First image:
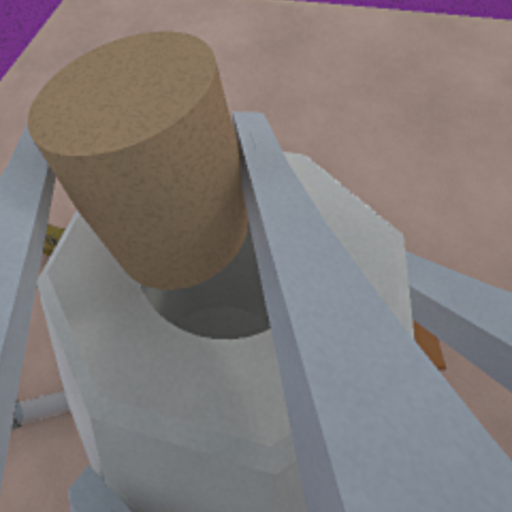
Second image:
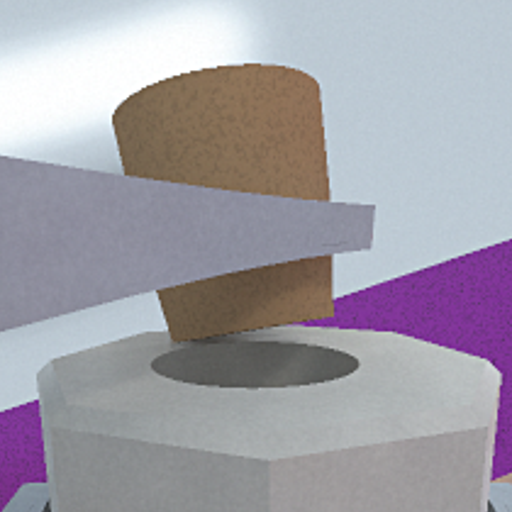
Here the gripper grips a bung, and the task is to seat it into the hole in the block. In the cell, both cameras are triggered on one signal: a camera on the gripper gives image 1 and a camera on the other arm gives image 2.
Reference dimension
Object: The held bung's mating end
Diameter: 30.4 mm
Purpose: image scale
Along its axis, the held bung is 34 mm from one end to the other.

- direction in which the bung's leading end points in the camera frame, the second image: [0.16, 0.98, 0.10]
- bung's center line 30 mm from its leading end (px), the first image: (128, 105)
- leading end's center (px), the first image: (180, 227)
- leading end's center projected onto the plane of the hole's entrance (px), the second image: (253, 349)
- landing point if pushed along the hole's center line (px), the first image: (181, 239)
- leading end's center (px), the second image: (253, 329)
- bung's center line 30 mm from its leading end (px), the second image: (221, 138)
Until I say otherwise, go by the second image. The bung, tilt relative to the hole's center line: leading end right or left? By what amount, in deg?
right, 9°
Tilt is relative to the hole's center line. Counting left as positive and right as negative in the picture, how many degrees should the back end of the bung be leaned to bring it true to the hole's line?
-9°
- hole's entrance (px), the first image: (220, 259)
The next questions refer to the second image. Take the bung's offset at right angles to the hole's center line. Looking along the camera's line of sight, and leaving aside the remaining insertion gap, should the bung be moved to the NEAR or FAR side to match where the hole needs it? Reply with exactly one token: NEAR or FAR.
NEAR
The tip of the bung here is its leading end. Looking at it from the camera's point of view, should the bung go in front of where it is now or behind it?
front
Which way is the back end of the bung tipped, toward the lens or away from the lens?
Away from the lens
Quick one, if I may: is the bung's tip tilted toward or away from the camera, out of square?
Toward
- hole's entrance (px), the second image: (255, 361)
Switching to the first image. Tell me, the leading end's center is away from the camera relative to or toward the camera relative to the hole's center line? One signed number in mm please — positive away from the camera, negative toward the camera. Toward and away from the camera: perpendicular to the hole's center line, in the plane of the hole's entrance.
5
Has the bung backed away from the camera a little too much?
Yes
